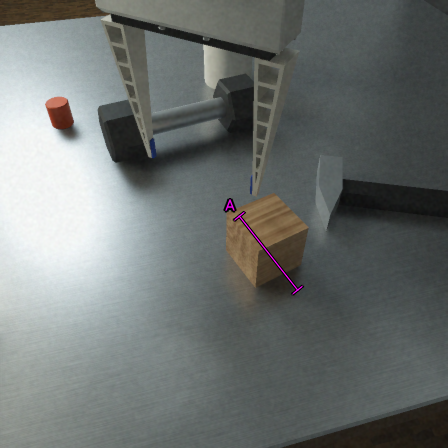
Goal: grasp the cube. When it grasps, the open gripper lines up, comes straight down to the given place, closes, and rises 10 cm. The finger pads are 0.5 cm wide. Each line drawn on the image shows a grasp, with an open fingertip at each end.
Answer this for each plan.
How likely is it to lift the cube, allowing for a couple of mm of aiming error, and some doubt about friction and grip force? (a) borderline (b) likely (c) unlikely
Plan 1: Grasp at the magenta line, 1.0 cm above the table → b
